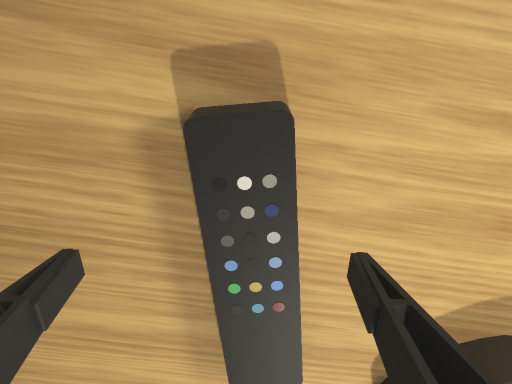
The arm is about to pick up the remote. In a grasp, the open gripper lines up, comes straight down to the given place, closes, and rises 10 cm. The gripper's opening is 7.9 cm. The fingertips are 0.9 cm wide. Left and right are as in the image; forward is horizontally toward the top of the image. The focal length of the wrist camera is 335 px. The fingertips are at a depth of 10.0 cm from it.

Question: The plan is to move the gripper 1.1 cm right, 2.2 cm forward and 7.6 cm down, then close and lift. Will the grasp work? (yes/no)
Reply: yes
